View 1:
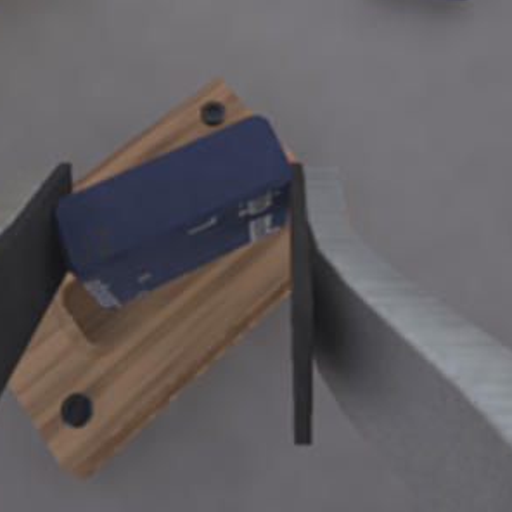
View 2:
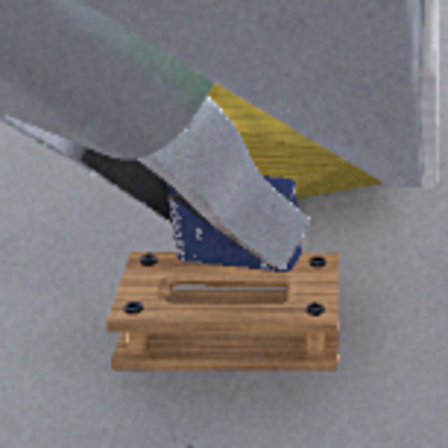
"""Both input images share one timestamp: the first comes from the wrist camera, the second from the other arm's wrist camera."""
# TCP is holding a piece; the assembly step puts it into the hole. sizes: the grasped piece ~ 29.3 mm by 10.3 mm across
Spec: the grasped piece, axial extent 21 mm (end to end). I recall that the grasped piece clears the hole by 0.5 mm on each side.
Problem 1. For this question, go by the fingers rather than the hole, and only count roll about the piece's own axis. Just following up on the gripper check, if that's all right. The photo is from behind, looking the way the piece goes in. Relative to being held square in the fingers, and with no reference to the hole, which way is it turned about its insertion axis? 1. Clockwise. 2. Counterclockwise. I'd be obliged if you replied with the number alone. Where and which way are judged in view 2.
2

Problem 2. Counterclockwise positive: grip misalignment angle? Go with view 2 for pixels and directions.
+26°

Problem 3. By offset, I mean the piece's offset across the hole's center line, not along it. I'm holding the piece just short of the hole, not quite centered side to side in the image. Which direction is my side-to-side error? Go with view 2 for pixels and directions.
Rightward.

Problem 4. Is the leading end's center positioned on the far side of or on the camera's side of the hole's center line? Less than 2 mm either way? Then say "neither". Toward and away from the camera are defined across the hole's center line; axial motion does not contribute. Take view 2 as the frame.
camera's side

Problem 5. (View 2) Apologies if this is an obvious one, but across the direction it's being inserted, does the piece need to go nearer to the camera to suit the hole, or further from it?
further

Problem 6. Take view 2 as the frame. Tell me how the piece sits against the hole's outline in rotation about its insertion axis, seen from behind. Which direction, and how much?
Clockwise, 16 degrees

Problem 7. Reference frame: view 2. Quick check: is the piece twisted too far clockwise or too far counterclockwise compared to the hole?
clockwise
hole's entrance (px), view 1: (155, 254)
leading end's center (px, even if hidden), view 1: (187, 235)
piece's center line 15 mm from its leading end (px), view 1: (177, 204)
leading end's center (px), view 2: (239, 257)
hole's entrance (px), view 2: (227, 288)
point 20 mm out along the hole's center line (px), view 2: (223, 217)
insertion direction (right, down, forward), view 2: [-0.06, 0.86, 0.51]
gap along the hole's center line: 11 mm
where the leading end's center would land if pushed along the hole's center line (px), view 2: (241, 297)
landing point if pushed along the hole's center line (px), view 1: (192, 258)
